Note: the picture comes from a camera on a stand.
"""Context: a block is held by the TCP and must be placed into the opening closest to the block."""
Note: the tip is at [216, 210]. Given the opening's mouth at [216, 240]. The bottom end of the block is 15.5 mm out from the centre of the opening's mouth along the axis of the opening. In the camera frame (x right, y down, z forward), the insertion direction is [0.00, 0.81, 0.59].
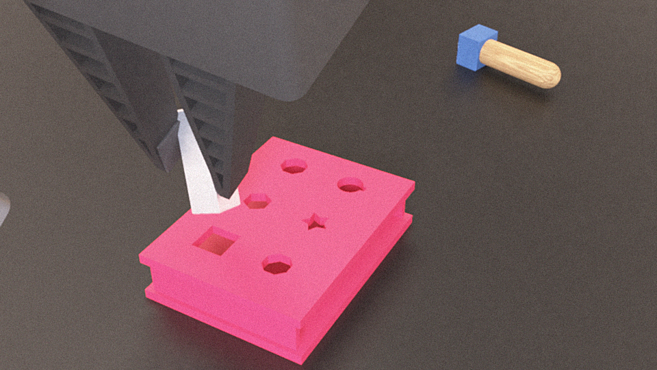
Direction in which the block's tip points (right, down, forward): [0.15, 0.97, 0.17]
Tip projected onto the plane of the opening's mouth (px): [219, 237]
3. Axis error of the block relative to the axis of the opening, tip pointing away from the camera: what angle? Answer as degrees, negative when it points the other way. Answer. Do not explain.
-27
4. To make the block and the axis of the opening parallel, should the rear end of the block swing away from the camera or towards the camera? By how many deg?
Towards, 27°
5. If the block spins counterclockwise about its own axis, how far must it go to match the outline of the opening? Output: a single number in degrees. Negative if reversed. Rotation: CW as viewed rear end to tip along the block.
-2
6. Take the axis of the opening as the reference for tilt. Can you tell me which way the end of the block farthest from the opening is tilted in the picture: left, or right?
Left
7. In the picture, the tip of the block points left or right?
right
